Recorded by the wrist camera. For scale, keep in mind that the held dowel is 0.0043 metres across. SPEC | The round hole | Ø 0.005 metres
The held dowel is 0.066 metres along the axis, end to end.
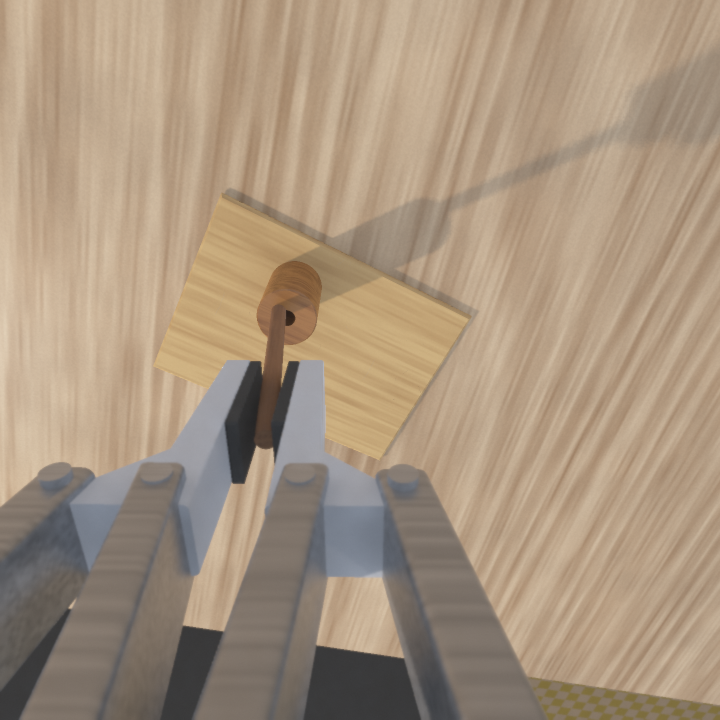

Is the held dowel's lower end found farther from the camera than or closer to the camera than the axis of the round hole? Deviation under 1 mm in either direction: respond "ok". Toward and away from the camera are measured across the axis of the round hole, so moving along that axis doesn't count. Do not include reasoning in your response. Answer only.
Closer
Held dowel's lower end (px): [278, 311]
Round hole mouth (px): [286, 318]
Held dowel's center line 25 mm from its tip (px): [275, 347]
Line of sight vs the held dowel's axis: 21°
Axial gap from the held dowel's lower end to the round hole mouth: 0.3 mm
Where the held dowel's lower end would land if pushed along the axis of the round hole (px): [278, 311]
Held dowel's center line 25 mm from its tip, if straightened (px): [267, 347]
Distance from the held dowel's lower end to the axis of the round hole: 3.1 mm
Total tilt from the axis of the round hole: 5°
